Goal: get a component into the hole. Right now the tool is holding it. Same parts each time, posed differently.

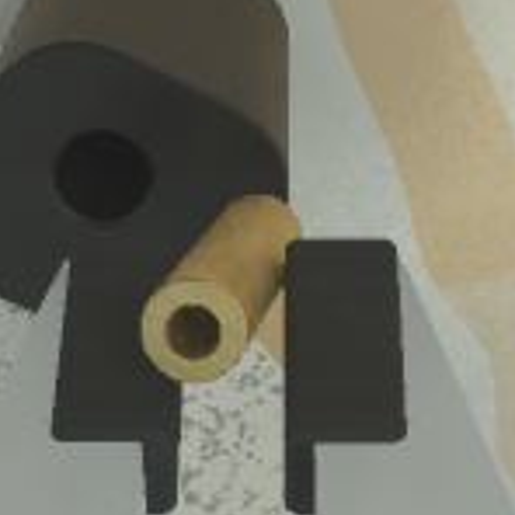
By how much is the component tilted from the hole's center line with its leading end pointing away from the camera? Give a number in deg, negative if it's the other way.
11
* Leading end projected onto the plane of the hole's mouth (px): x=260, y=196
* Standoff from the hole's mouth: 8 mm

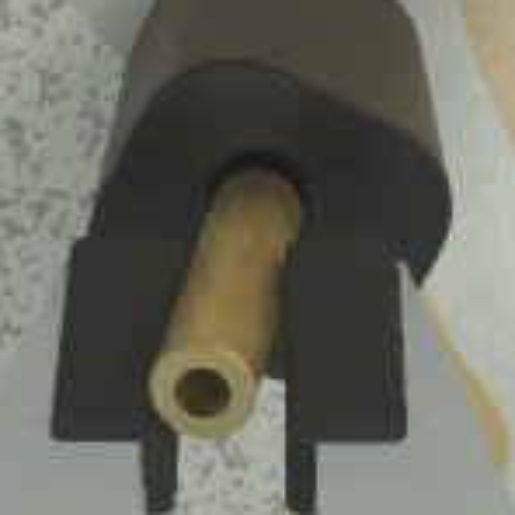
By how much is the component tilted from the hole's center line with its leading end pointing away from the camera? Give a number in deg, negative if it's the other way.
-1
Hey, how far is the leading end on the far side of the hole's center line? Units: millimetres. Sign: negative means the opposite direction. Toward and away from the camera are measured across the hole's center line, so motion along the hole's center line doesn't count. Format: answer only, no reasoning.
0
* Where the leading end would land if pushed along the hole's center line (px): x=257, y=201
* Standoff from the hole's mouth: 2 mm

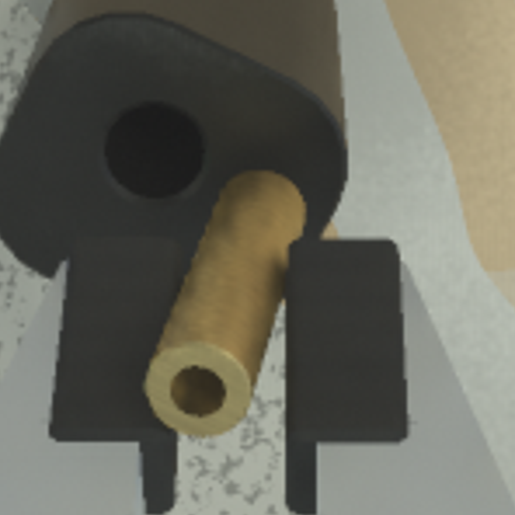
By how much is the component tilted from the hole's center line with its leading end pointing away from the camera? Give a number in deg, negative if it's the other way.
-1
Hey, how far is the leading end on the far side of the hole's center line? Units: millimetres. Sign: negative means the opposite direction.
2
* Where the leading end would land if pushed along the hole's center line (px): x=261, y=191
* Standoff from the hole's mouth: 4 mm

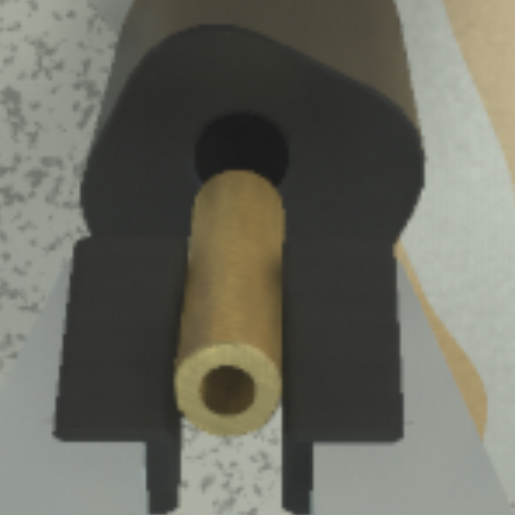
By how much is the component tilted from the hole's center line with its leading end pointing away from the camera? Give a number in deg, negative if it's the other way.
0
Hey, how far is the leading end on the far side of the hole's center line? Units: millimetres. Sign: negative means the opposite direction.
0
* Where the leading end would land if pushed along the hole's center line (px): x=241, y=160
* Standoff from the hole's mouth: 10 mm

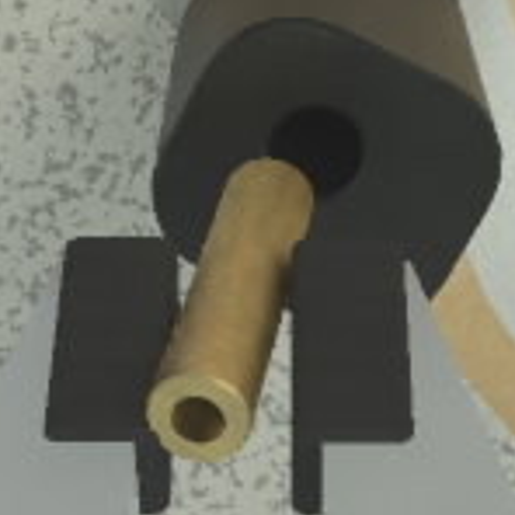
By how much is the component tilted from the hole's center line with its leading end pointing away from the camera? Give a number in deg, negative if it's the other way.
-7
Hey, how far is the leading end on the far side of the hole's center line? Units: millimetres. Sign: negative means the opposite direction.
0
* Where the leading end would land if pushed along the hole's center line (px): x=270, y=154
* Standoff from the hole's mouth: 9 mm

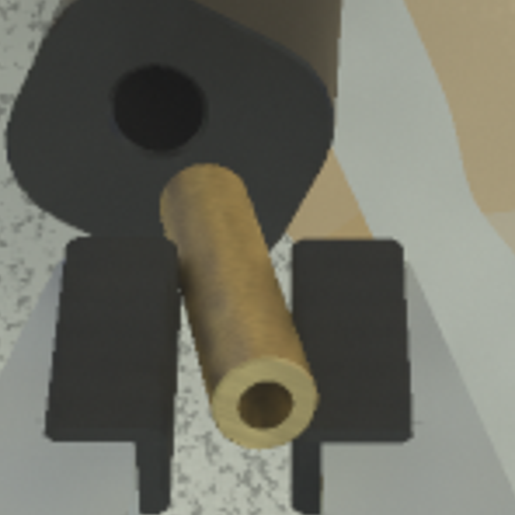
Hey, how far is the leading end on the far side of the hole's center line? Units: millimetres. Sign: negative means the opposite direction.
-2
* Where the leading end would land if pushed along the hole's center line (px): x=223, y=108
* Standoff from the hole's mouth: 18 mm

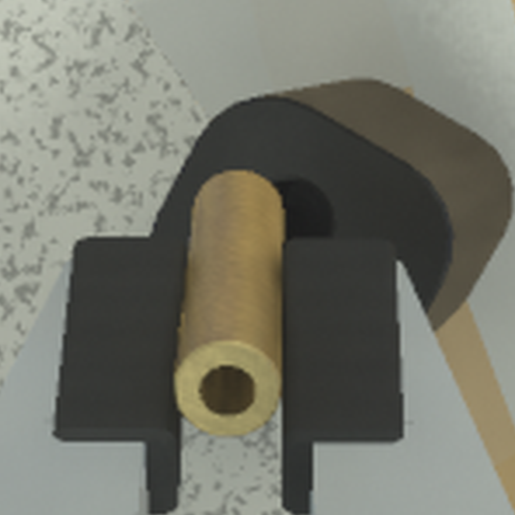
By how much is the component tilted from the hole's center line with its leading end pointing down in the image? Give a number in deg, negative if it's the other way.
-16
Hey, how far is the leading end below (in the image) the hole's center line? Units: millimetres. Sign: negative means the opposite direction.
-4
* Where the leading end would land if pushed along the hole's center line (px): x=320, y=180
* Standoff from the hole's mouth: 25 mm

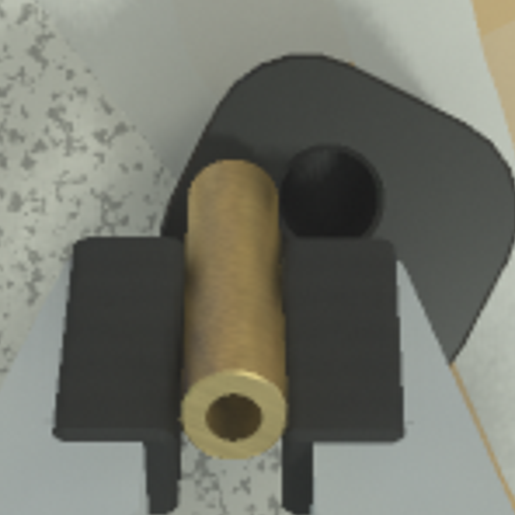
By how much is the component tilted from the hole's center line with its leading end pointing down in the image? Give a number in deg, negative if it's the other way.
-24
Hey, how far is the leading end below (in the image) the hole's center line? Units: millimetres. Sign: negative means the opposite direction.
0
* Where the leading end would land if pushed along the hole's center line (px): x=234, y=195
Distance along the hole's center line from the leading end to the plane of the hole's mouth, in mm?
Can't tell exactly from nearly end-on: roughly 1 to 17 mm. A look from the side would settle it.
